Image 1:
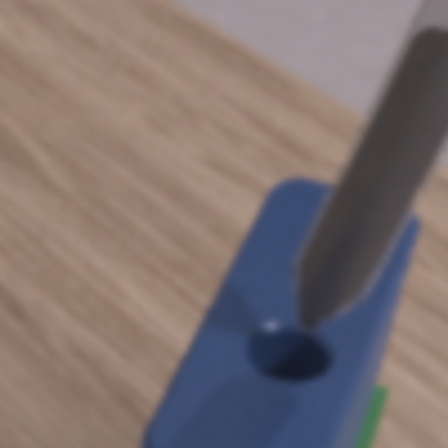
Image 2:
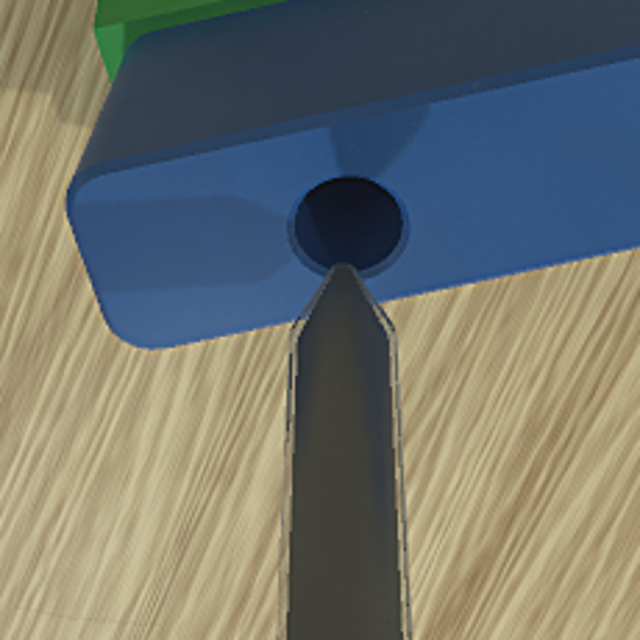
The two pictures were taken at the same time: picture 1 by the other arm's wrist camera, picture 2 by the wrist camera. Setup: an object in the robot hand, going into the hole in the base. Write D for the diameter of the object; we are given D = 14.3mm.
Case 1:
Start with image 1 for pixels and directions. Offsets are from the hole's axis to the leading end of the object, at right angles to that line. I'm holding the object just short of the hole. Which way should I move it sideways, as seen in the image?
Left.
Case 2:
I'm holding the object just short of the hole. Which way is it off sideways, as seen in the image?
Right.
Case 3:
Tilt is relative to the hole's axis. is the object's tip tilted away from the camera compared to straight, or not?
yes
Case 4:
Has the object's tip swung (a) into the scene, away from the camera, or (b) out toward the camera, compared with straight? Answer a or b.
a
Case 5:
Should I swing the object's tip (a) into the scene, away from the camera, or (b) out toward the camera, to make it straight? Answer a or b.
b
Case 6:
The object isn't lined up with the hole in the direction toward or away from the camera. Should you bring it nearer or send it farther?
Farther
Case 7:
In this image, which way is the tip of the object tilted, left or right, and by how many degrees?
Left, 10.8 degrees
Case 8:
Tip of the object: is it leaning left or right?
Left.
